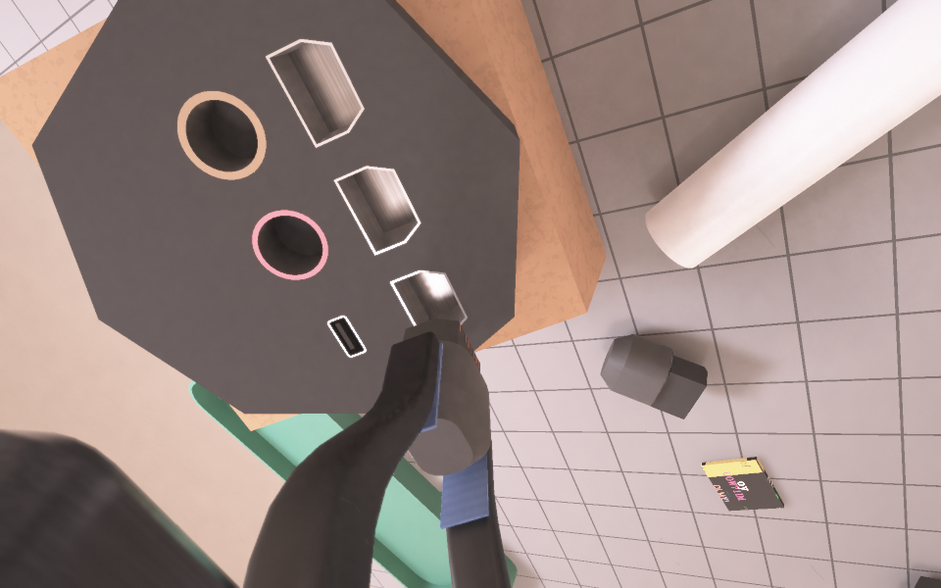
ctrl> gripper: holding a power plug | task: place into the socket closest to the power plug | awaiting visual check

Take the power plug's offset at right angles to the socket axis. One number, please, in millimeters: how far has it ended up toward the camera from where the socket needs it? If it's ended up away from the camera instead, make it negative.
-6 mm

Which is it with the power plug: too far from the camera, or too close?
Too far from the camera, 6 mm.

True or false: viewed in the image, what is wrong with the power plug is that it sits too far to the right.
True
